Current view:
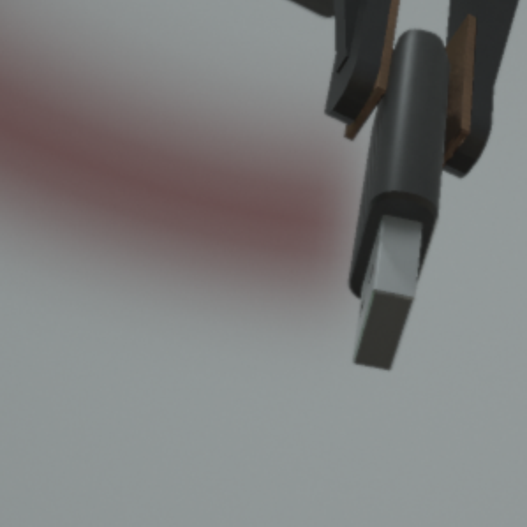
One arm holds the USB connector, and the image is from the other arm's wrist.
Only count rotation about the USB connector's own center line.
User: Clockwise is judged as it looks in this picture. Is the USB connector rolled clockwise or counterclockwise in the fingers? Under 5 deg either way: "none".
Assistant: Counterclockwise
